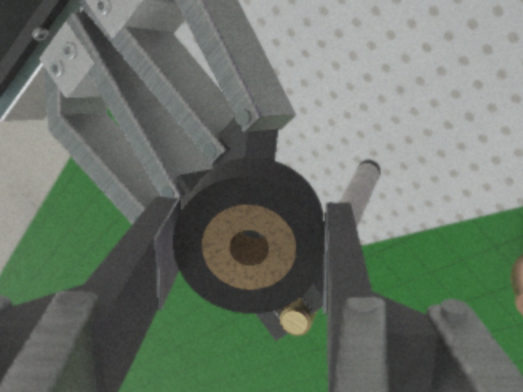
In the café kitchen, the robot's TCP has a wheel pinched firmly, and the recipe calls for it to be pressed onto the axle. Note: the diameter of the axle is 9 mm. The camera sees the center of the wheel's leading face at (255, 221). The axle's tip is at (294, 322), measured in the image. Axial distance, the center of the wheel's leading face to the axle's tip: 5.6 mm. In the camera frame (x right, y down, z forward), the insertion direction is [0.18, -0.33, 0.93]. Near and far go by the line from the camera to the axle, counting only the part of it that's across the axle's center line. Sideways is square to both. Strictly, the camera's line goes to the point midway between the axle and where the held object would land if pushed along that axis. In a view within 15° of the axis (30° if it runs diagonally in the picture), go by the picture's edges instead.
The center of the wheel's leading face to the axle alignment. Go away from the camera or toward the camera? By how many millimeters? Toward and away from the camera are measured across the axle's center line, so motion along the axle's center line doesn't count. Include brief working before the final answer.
Leading end at (255, 221), axle at (294, 322)
Gap along the axis ≈ 5.6 mm
Pushed straight on, it lands at (262, 213)
Its miss has a component of 75.3 px toward the camera
Scale that way ≈ 3.2 px/mm
Offset = 75.3 / 3.2 = 23.5 mm
Final answer: away, 23.5 mm
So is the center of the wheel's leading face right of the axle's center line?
no
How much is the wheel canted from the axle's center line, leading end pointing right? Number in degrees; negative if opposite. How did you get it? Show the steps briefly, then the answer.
Leading end at (255, 221)
10 mm back along its center line: (251, 238)
If it were straight, that would be at (242, 237)
The difference has a component of 8.1 px right
At about 4.17 px/mm, that's 8.1 / 4.17 = 1.9 mm
Its tail end leans asin(1.9 / 10) = 11° that way, so its leading end points left
Final answer: -11
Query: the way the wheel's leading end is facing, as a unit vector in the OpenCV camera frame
[-0.03, -0.35, 0.94]
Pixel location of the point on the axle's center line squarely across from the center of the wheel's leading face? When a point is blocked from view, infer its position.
(289, 333)
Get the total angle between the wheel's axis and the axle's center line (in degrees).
13°
